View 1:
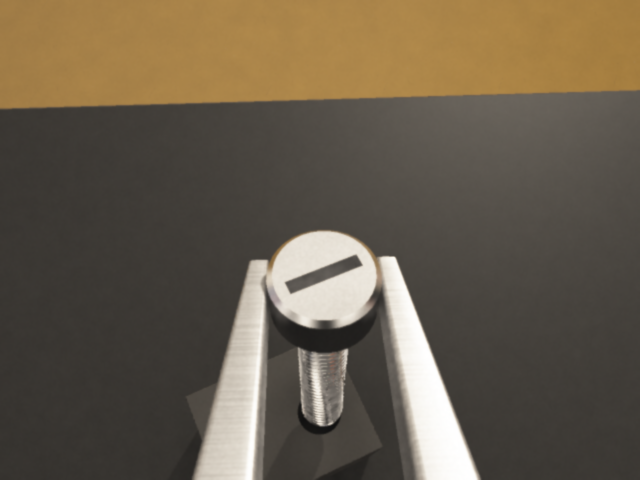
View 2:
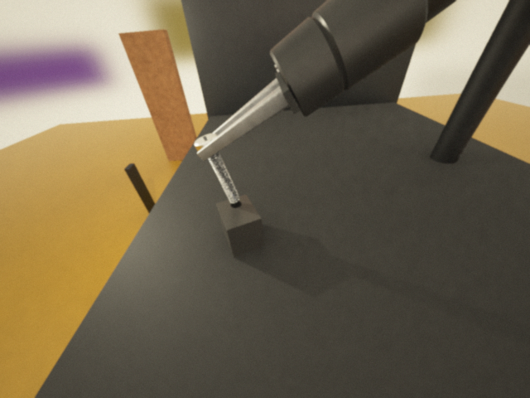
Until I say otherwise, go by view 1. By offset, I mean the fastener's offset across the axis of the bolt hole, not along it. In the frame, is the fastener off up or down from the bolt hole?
up
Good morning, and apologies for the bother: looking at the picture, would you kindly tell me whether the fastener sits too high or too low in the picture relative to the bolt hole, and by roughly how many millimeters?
Too high, by 0.8 mm
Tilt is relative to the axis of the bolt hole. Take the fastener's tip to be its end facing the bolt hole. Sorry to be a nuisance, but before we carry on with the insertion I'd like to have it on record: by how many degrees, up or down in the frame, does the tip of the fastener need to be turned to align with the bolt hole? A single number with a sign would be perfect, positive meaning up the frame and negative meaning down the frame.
+12°
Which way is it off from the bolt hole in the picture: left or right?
Right
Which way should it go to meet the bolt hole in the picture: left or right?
Left
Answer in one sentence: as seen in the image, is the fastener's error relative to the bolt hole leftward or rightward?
Its error is rightward.
